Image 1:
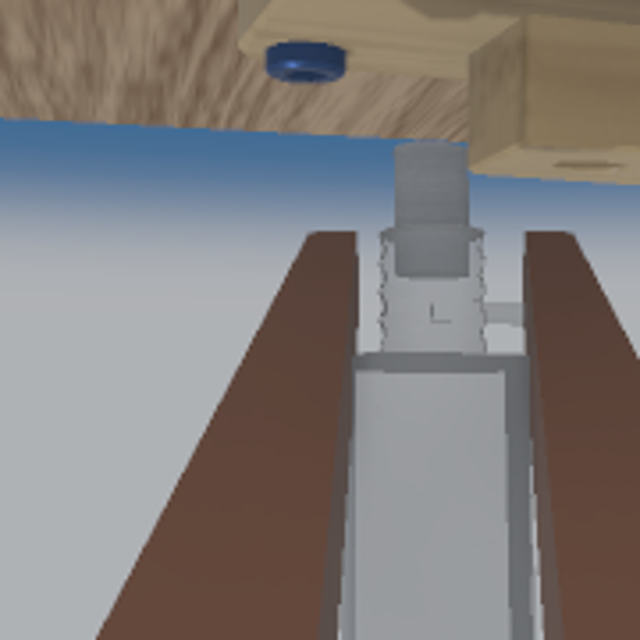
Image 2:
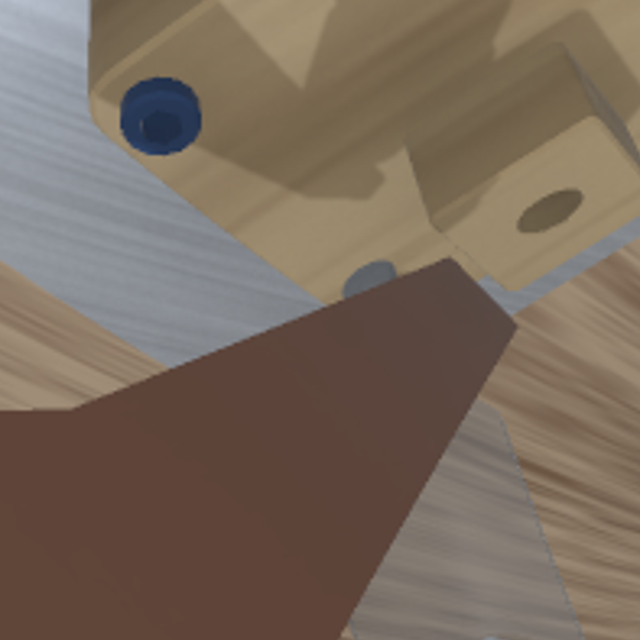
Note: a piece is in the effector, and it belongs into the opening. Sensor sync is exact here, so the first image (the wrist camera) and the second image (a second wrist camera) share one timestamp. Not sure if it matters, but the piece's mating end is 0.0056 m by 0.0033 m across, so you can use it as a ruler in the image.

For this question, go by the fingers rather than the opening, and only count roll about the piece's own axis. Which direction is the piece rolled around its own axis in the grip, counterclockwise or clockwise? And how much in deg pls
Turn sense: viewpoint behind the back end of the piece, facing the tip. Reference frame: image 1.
11° clockwise
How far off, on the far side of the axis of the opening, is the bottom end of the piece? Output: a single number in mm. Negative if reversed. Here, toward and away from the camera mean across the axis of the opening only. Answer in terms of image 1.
-11.1
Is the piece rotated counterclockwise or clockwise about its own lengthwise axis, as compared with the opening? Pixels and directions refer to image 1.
Counterclockwise
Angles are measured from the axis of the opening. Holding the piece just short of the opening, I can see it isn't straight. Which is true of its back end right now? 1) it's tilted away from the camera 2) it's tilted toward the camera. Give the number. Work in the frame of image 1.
2
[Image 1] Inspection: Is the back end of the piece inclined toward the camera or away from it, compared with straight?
The back end is inclined 5° toward the camera.
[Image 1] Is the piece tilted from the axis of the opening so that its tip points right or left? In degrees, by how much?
2° left
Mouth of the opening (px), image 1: (590, 166)
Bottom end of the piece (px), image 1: (430, 147)
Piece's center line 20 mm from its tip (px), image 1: (433, 418)
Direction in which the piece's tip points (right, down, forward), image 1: [-0.01, -0.98, 0.20]
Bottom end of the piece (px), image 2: (367, 279)
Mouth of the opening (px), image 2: (550, 212)
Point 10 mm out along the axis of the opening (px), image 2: (590, 303)
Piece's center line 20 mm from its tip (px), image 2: (418, 478)
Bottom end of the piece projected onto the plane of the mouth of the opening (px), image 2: (366, 274)
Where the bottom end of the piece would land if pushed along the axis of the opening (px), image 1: (430, 139)
